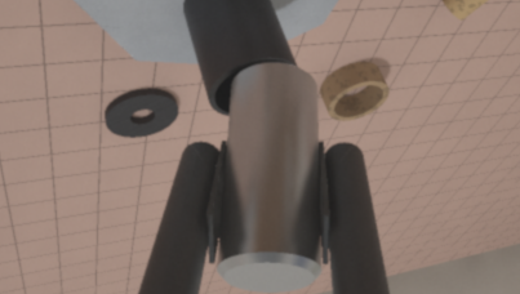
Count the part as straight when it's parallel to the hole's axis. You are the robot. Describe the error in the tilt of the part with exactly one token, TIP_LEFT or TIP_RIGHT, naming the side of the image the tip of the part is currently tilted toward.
TIP_RIGHT
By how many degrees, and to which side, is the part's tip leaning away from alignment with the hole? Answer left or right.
17.7 degrees, right
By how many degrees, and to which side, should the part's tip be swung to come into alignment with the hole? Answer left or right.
17.7 degrees, left
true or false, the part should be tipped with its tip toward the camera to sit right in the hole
true
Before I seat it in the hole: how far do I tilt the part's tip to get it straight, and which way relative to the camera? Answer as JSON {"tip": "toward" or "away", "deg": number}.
{"tip": "toward", "deg": 3.3}
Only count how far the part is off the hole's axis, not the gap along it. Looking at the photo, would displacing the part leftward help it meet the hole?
Yes
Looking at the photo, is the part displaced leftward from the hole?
No
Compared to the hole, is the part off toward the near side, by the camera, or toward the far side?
Toward the near side, 7 mm.
